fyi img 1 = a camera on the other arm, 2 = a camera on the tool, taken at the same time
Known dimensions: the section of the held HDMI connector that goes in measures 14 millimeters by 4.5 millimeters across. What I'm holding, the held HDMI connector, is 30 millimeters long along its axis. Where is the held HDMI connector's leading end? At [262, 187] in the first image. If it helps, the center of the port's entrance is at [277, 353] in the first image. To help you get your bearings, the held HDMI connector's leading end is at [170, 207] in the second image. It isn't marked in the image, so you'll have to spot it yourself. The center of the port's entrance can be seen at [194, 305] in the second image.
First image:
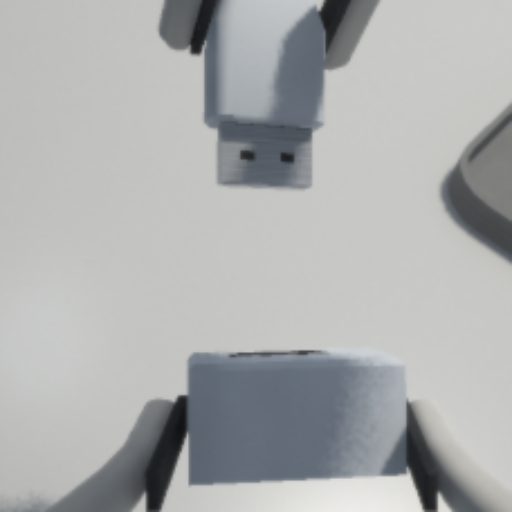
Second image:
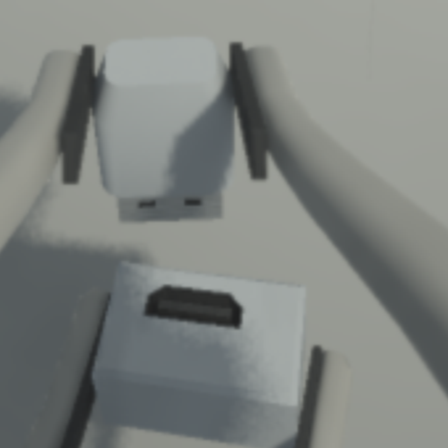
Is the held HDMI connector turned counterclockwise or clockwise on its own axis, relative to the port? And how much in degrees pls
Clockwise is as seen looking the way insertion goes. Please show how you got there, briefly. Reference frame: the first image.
Across its tip, its midline runs from [217, 184] to [307, 189]
Matched to the port, that would run from [216, 185] to [309, 188]
So it's rolled about 11° counterclockwise
Answer: counterclockwise, 11°
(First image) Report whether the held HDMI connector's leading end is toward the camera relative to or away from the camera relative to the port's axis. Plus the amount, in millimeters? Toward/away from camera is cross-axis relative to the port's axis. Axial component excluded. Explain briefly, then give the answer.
The first image: tip at [262, 187], port at [277, 353]
The second image: tip at [170, 207], port at [194, 305]
Let g be the gap along the axis, d the offset away from the first image's camera, and s the offset to the right in the first image
s ≈ -1.7 mm
In the first image it looks 24.8 mm out along the axis: 1.0 g + 0.1 d = 24.8
In the second image it looks 12.6 mm out along the axis: 0.49 g + 0.81 d - 0.3 s = 12.6
Solving: g = 24.8 mm, d = -0.1 mm
Answer: toward, 0.1 mm
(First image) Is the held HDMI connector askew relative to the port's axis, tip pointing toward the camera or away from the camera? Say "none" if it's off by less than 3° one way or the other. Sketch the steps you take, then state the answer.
Tip at [262, 187]
20 mm back along its center line: [264, 54]
If it were straight, that would be at [260, 54]
The difference has a component of 0.4 px away from the camera
At about 1.72 px/mm, that's 0.4 / 1.72 = 0.2 mm
Its back end leans asin(0.2 / 20) = 1° that way, so its tip points toward the camera
Answer: none
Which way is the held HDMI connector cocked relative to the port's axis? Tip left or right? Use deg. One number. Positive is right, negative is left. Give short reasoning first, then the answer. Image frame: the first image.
Tip at [262, 187]
20 mm back along its center line: [264, 54]
If it were straight, that would be at [260, 54]
The difference has a component of 4.5 px right
At about 6.65 px/mm, that's 4.5 / 6.65 = 0.7 mm
Its back end leans asin(0.7 / 20) = 2° that way, so its tip points left
Answer: -2
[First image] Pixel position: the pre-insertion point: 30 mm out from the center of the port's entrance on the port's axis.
[273, 153]
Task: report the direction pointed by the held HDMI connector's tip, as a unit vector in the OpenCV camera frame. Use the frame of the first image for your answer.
[-0.01, 1.00, -0.03]
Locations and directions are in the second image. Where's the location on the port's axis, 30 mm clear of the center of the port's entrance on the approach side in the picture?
[180, 185]
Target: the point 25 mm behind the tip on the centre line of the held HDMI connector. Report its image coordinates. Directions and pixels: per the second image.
[162, 86]
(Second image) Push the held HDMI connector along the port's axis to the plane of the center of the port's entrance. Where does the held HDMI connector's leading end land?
[183, 304]
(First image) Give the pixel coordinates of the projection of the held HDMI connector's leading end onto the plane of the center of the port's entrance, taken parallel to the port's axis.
[266, 353]
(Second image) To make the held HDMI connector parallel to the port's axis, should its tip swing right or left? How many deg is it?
right, 2°
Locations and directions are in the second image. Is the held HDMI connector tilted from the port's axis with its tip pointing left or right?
left
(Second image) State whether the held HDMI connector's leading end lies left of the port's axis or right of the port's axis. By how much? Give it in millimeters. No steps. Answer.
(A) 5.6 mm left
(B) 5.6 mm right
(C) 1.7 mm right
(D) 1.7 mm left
D
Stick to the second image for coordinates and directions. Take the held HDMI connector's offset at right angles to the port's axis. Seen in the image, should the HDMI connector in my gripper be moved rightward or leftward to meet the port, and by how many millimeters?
Rightward, 1.7 mm
